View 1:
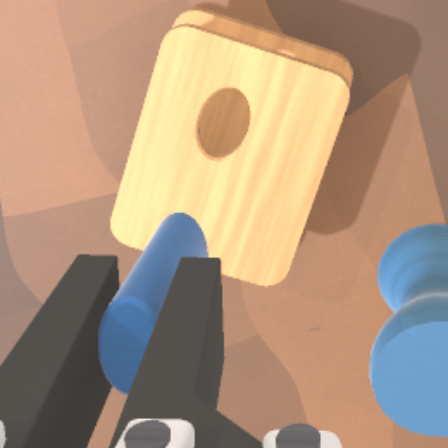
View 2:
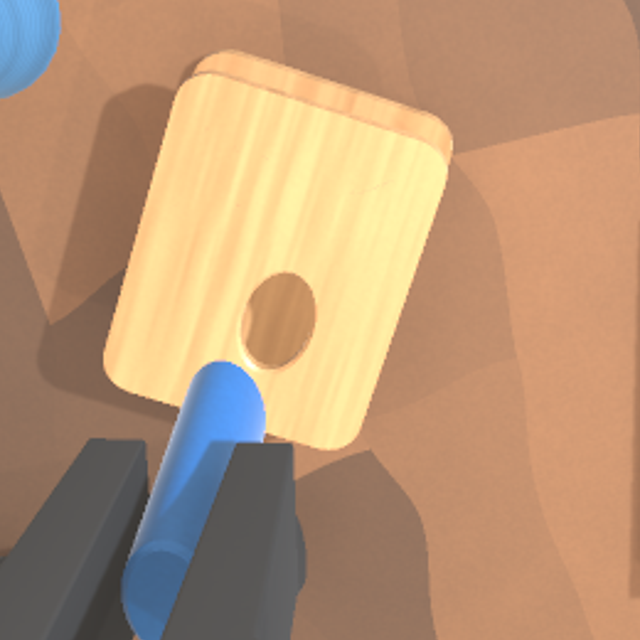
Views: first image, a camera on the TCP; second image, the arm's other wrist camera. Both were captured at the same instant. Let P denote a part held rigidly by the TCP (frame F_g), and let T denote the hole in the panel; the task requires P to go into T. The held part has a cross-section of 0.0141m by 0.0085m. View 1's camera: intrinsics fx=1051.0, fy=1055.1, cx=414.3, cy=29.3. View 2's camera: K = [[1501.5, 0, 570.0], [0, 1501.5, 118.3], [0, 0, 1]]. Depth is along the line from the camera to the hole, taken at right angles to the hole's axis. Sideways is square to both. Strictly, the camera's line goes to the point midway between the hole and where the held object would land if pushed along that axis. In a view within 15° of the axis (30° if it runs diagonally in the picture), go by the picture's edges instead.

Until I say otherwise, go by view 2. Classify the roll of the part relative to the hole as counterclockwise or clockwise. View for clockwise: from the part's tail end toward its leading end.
counterclockwise
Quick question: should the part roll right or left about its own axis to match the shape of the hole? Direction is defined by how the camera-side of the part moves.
right
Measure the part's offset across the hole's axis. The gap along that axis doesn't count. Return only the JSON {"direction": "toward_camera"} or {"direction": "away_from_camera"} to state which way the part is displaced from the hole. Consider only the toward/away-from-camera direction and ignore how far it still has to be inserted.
{"direction": "toward_camera"}
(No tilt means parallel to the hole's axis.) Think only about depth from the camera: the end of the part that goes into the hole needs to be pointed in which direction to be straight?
Away from the camera
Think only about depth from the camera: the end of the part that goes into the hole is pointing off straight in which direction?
Toward the camera
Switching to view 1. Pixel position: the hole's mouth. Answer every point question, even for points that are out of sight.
(224,124)
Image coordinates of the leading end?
(181,253)
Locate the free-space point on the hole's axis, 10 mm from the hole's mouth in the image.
(214,148)
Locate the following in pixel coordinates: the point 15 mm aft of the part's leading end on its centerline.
(156,299)
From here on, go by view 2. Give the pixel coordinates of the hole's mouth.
(276,323)
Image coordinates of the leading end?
(226,411)
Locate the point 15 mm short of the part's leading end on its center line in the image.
(198,504)
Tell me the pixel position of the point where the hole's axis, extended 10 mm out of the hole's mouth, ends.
(261,360)
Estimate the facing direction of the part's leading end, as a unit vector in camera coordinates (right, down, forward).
[-0.02, -0.43, 0.90]
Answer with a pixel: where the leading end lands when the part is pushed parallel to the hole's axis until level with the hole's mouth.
(282,277)
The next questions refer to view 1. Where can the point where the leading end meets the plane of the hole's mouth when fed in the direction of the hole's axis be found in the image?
(219,157)
